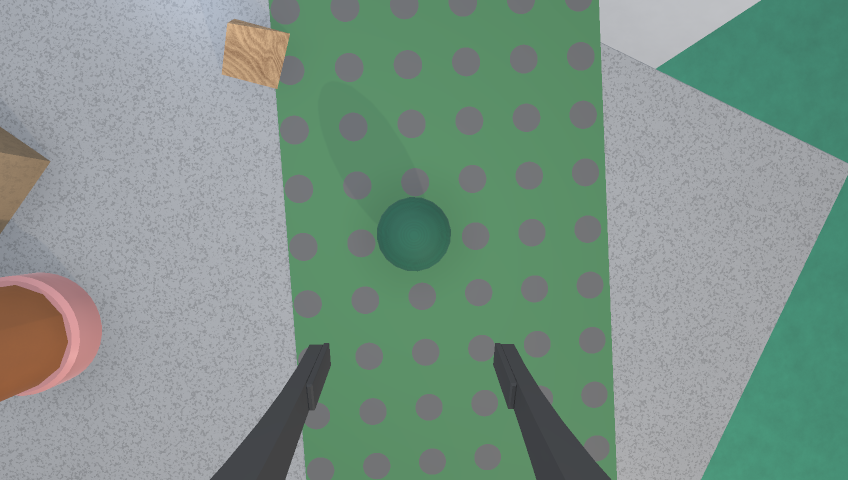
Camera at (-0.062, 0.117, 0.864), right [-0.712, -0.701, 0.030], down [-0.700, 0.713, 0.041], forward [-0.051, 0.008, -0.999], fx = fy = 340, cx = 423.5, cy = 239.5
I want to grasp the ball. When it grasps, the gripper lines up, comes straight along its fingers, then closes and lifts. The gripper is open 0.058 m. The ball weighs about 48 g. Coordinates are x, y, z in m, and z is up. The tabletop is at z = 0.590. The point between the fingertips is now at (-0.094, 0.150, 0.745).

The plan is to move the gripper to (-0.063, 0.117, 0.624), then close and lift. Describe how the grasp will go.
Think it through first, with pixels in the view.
Open fingertips: (373, 225) and (455, 226)
Their height above the table: 0.034 m
Way in: clear.
The fingers overlap it by 0.021 m from their tips.
Width at the pads: 0.050 m
Once gripped, the pads press on it about 10° from head-on.
Weight: about 48 g
Center of mass: (414, 234)
The pads can hold that.
Answer: It's held firmly, and lifts cleanly.
